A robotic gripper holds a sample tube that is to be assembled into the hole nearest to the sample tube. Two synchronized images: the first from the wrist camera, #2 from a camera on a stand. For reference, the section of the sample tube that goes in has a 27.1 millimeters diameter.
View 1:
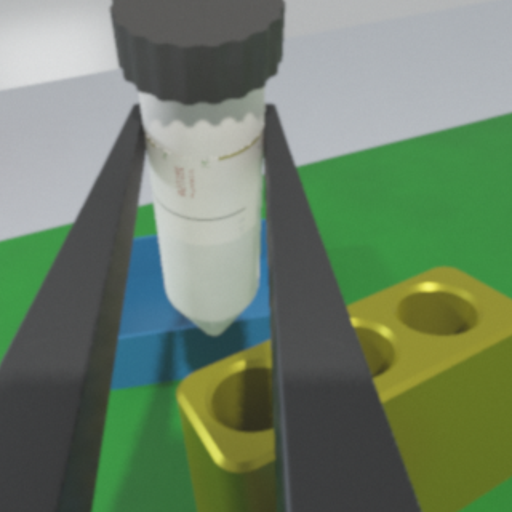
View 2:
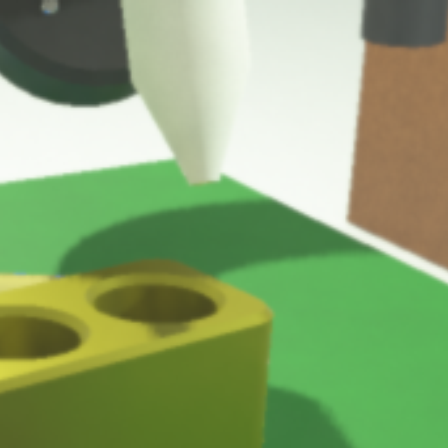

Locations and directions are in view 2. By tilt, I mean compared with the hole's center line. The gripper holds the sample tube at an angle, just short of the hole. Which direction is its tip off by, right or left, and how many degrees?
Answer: Right, 10 degrees
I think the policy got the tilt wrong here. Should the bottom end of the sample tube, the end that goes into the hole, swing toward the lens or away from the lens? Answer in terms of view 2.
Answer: away
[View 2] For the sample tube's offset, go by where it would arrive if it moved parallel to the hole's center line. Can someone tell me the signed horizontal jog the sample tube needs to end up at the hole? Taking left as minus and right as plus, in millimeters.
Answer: -10.0 mm
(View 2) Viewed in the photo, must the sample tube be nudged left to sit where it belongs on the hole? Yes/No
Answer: Yes
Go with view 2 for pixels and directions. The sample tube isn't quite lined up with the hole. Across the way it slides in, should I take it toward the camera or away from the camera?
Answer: toward
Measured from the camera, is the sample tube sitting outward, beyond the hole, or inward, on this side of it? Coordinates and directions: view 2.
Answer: Outward
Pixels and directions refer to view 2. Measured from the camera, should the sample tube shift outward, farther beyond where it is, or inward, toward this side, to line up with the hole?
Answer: Inward
